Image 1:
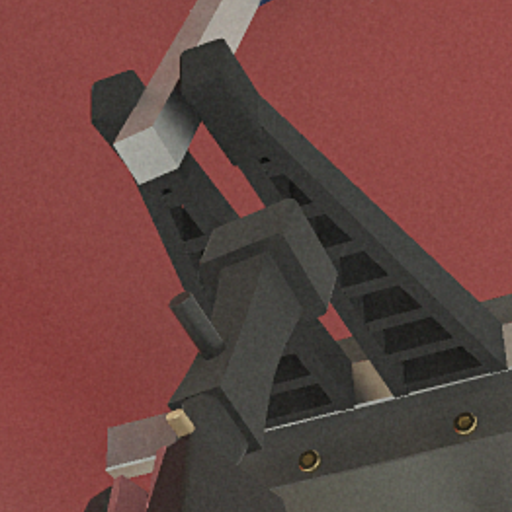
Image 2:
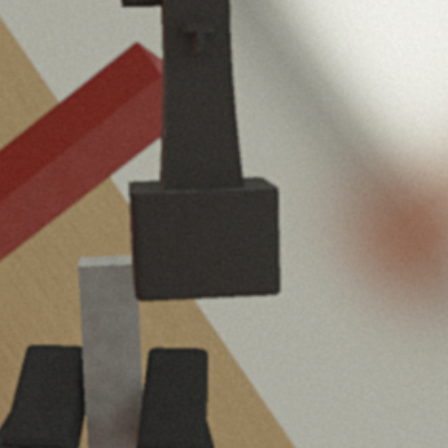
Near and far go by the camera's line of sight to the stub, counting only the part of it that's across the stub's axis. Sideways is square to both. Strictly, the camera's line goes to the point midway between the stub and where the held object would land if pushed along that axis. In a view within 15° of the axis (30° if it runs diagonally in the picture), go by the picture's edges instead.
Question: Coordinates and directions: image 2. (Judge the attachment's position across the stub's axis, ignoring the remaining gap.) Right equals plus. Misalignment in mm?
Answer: 10 mm
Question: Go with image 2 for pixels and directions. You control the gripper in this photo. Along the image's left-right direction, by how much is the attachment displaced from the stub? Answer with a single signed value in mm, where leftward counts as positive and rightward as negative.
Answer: -10 mm
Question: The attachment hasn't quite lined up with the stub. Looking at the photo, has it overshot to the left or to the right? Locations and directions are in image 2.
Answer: It has overshot to the right.
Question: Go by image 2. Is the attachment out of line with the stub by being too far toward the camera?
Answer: Yes
